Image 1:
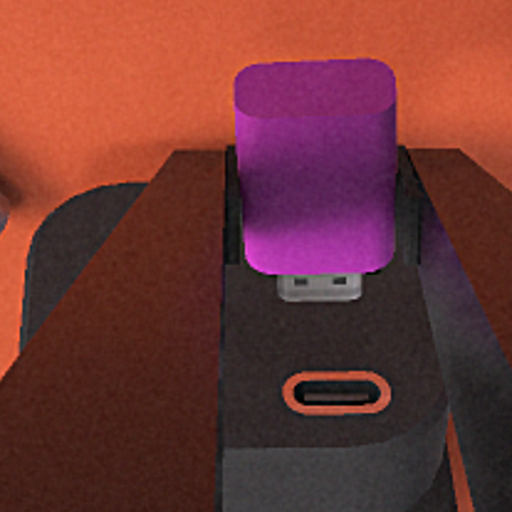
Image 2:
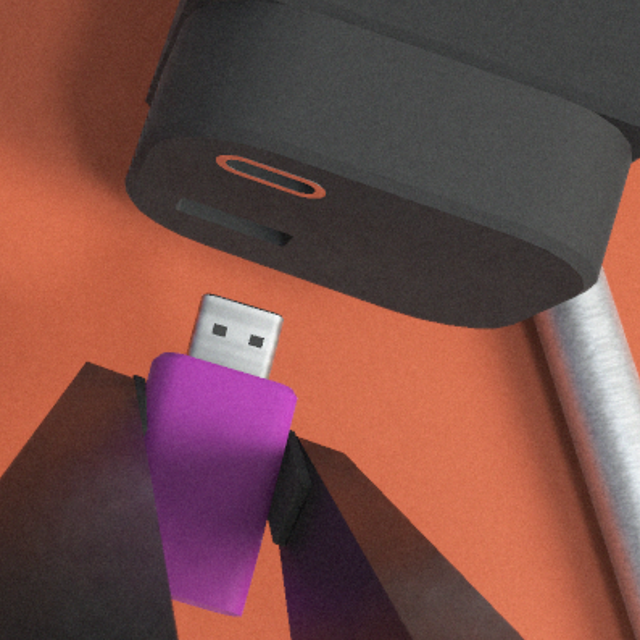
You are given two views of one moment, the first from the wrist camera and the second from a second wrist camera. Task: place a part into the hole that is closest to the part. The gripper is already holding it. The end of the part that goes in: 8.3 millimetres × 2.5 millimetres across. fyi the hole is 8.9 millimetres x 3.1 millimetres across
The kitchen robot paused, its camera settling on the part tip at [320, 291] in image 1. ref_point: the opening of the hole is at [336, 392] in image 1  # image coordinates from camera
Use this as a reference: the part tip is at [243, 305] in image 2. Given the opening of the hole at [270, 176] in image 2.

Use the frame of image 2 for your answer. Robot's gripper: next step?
Tilt the part's tail end 3 deg to the left, pivoting on its tip. Shift the part 1 mm to the left and 4 mm toward the viewer. Then guide it straight in.

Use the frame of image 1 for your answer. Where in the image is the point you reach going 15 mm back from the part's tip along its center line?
[317, 192]

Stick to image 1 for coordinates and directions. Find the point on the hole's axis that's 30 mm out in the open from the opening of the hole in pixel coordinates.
[351, 192]

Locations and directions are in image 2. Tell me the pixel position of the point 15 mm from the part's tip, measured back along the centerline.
[204, 454]

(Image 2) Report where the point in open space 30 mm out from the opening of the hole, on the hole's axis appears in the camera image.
[172, 473]

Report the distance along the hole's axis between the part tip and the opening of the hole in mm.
12 mm

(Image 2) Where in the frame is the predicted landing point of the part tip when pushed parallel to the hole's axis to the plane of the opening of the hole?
[280, 192]

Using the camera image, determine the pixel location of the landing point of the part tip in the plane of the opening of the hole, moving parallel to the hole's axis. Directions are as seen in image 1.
[316, 365]
